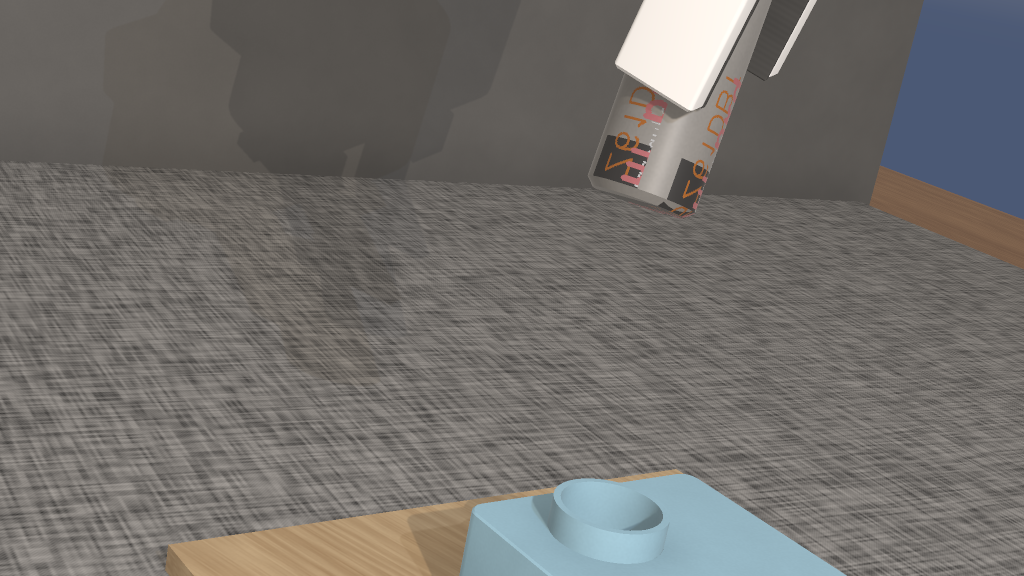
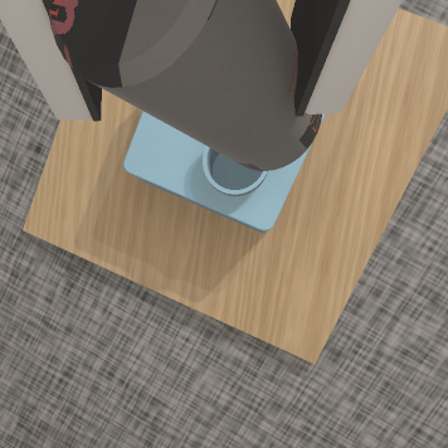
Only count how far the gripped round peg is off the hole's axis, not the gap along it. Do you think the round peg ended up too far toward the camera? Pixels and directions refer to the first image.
Yes

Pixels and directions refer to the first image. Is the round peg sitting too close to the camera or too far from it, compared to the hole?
Too close

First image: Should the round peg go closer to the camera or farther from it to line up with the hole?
Farther

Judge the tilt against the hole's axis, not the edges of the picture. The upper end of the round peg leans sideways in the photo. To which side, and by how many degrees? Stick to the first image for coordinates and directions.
Right, 7°

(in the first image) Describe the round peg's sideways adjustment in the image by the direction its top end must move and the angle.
Left, 7°

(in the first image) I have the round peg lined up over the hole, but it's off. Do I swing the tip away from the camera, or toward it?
Away from the camera.

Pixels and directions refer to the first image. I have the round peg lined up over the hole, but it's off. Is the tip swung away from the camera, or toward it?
Toward the camera.

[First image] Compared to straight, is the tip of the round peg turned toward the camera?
Yes

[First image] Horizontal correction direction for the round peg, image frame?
right

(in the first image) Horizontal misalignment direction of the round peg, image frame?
left

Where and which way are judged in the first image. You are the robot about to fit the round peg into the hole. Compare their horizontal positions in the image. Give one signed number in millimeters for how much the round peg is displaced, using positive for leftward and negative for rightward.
+9.9 mm
